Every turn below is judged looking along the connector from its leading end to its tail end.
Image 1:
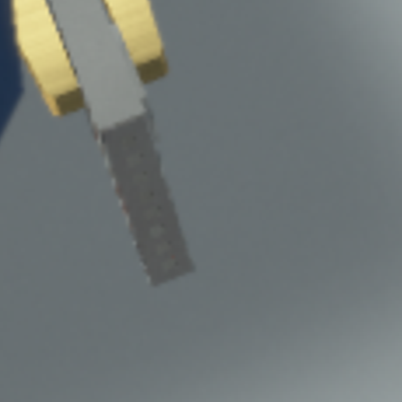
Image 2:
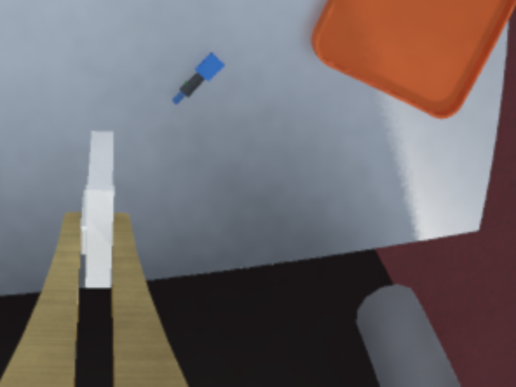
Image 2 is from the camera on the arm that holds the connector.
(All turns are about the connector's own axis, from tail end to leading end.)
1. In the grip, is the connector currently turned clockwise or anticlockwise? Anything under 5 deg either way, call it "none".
none
